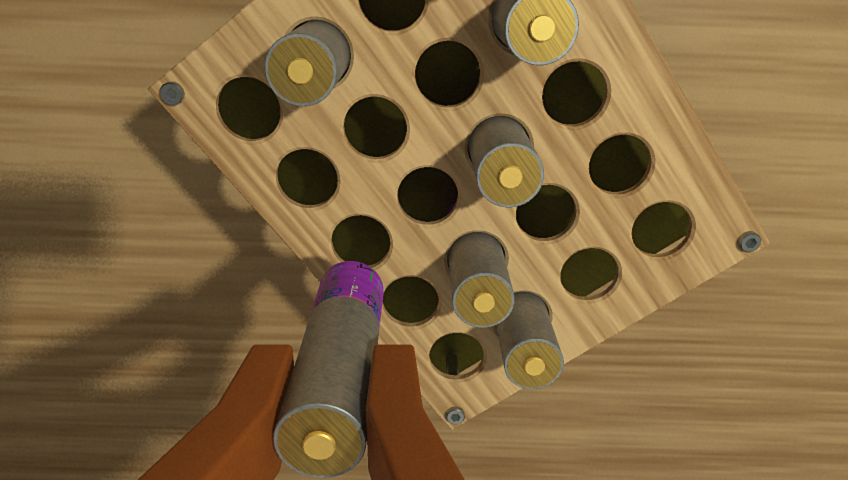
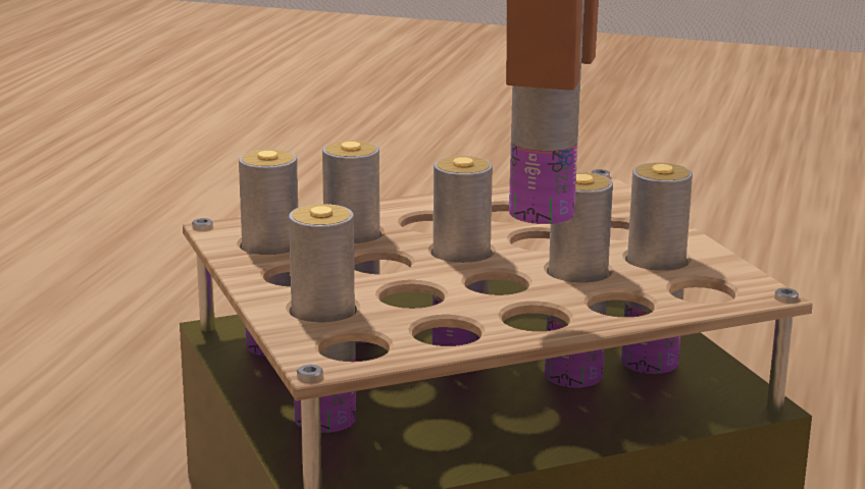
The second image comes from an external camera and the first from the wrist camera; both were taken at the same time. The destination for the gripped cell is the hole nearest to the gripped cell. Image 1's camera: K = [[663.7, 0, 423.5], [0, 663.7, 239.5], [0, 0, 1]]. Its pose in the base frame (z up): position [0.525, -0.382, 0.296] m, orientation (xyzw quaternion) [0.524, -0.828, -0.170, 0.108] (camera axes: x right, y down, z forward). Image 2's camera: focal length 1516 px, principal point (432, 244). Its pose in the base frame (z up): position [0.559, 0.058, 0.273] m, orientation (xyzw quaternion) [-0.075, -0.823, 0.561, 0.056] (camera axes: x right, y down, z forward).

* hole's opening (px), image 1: (360, 244)
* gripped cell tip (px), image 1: (351, 289)
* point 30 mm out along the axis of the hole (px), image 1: (351, 285)
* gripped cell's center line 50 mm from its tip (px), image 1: (329, 396)
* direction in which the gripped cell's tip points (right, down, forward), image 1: [0.00, -0.40, 0.92]
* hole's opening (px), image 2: (535, 315)
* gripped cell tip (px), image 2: (541, 213)
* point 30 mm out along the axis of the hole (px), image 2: (539, 217)
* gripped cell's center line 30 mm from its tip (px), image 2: (545, 109)
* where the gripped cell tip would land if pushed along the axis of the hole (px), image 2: (537, 315)
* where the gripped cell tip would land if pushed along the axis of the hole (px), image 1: (361, 245)
